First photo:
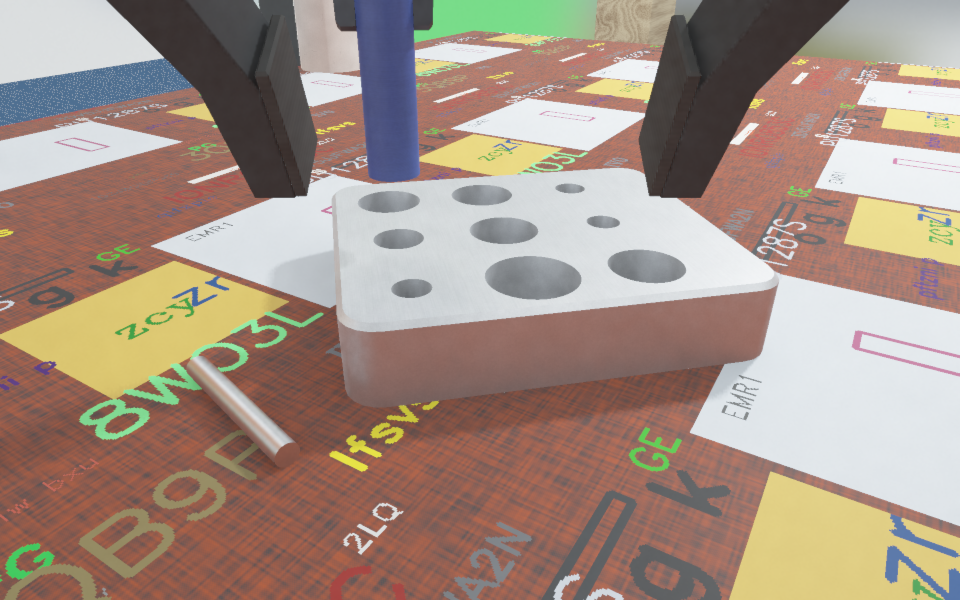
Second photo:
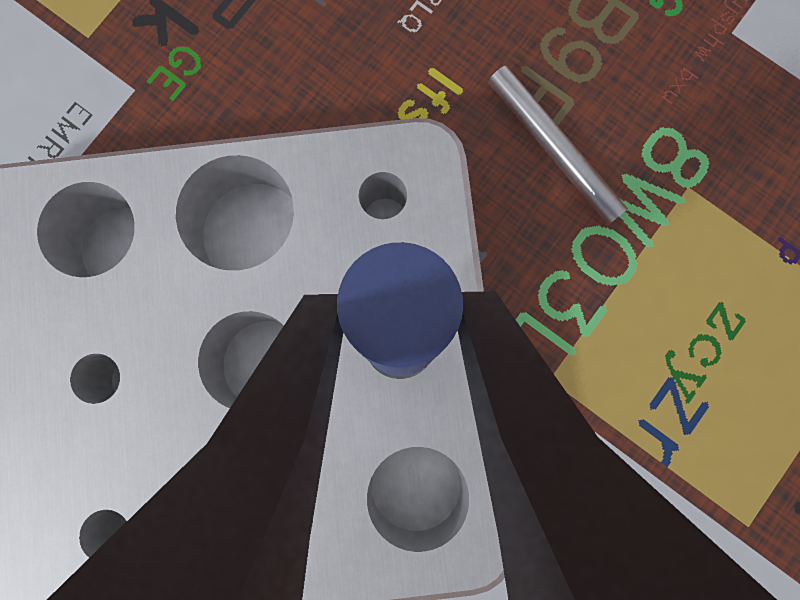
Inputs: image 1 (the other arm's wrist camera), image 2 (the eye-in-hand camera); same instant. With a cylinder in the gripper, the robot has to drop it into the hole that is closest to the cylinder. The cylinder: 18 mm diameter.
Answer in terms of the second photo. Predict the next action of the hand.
It's lined up and straight, so guide it straight in.
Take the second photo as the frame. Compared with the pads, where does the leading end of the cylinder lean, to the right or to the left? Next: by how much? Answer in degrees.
0.0°
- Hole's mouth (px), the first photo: (398, 238)
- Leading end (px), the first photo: (394, 173)
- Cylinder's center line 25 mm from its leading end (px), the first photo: (389, 101)
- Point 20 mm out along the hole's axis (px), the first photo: (395, 186)
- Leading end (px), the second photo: (400, 336)
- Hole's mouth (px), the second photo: (399, 343)
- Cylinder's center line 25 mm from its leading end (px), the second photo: (400, 326)
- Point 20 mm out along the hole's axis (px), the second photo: (399, 337)
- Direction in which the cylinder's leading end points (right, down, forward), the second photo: [0.00, 0.12, 0.99]
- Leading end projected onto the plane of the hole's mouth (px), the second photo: (400, 343)
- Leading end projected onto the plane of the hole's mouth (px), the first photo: (398, 238)
